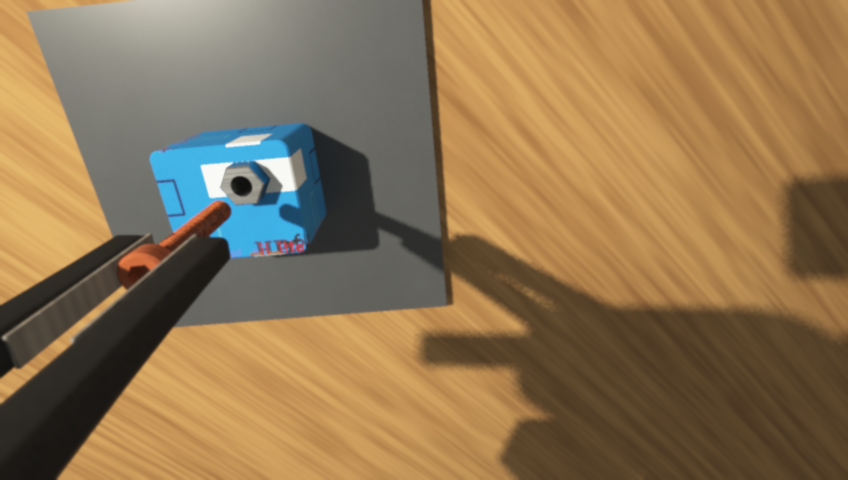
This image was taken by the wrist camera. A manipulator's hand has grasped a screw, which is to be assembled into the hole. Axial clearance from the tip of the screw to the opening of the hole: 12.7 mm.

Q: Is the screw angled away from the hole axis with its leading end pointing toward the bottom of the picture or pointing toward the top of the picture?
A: down

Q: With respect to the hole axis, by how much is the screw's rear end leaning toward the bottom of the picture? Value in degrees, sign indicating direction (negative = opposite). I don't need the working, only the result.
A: -3

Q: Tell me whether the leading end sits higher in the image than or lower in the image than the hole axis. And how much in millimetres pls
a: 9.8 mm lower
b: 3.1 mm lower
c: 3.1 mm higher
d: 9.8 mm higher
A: b

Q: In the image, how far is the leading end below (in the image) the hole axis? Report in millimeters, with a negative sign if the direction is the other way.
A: 3.1

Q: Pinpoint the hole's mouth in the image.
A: [241, 186]

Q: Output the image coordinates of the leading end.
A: [221, 210]

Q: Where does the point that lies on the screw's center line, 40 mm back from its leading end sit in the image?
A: [153, 266]

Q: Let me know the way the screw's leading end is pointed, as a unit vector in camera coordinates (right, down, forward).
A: [-0.07, -0.34, 0.94]

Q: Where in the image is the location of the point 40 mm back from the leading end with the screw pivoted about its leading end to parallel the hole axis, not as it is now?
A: [141, 277]

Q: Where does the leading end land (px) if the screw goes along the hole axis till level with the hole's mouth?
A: [237, 196]

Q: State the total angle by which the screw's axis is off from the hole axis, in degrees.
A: 5°
